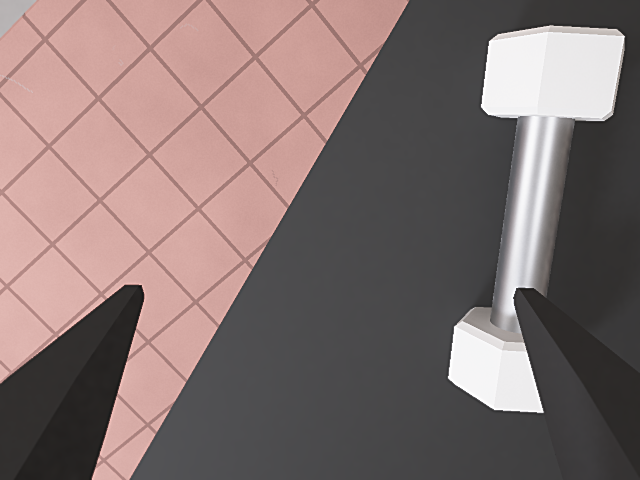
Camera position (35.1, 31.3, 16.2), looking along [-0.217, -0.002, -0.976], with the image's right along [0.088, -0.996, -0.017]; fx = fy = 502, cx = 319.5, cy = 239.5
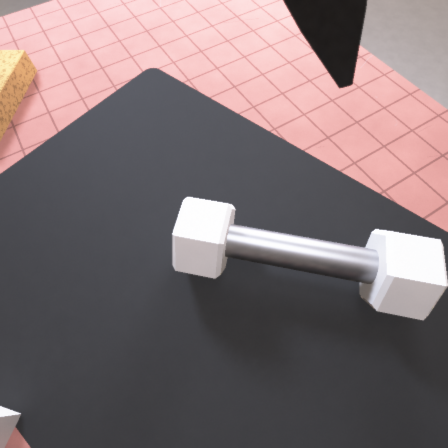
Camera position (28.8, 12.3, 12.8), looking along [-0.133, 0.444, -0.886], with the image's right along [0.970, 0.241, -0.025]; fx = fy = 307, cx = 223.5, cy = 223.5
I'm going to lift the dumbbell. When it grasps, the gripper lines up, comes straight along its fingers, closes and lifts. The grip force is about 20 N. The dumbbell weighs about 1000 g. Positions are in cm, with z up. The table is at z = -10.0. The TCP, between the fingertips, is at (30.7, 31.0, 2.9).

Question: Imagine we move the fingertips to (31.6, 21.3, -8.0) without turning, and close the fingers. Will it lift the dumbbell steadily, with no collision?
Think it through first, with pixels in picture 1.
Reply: Open fingertips: (421, 218) and (635, 219)
Their height above the table: 2.0 cm
Way in: clear.
The fingers overlap it by 2.1 cm from their tips.
Width at the pads: 2.4 cm
Once gripped, the pads press on it head-on.
Weight: about 1000 g
Center of mass: (529, 225)
The pads can hold that.
Answer: Yes
